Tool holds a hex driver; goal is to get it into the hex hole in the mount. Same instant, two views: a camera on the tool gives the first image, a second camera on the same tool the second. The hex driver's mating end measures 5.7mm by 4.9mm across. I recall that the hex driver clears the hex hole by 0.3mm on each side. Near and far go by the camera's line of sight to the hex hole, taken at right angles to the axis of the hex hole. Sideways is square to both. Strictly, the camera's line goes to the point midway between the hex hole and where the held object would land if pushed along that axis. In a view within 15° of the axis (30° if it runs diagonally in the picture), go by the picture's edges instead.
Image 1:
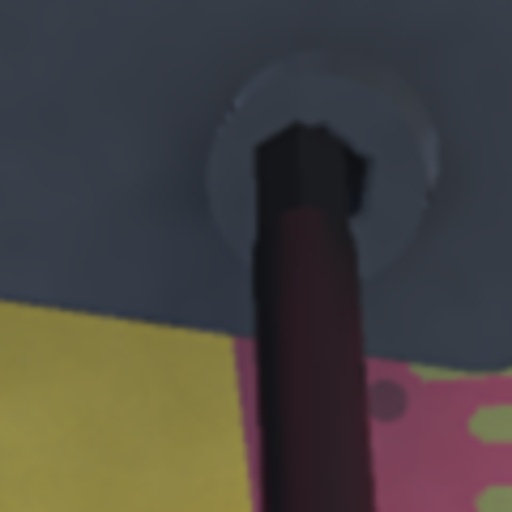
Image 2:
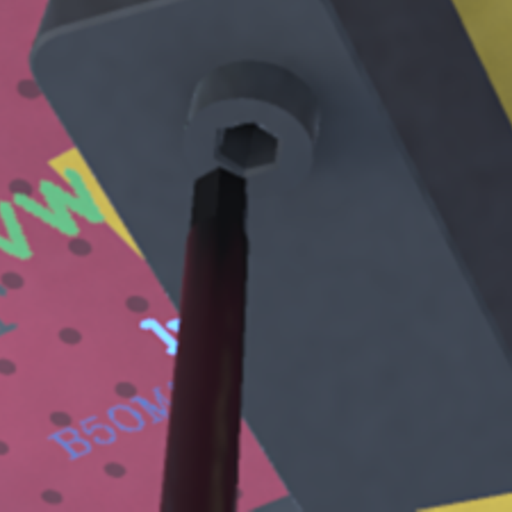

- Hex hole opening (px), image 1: (316,183)
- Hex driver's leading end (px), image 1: (299,162)
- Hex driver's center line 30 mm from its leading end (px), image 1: (315,458)
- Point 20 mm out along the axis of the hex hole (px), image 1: (265,291)
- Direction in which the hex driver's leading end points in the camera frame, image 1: [0.06, -0.62, 0.78]
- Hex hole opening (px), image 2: (247,149)
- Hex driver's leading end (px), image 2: (221,191)
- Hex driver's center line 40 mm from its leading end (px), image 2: (203,439)
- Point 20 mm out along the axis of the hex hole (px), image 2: (216,300)
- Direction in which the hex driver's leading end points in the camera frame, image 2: [0.02, -0.35, 0.94]
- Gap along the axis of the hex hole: 4.5 mm
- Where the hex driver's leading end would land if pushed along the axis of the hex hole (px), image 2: (228,159)
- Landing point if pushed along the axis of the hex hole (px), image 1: (310,140)
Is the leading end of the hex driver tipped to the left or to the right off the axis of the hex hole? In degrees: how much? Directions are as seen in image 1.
Left, 14°
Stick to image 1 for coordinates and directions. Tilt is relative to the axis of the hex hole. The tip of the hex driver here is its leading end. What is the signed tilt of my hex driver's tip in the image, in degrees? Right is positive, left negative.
-14°
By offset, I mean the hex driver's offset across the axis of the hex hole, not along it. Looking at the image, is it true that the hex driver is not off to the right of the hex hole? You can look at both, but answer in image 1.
Yes
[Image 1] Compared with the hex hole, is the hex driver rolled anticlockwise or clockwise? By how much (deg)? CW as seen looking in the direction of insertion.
Anticlockwise, 9°
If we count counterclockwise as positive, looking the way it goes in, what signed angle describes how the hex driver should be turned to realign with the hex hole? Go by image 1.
-9°
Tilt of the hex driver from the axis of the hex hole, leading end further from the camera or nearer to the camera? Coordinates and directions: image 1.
Nearer
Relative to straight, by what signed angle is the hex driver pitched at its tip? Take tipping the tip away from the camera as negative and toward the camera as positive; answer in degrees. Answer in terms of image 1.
+8°
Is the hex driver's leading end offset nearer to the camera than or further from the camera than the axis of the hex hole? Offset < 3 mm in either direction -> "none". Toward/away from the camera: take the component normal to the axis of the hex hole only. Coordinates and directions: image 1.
none
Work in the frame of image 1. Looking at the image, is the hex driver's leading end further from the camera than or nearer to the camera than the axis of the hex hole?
Nearer
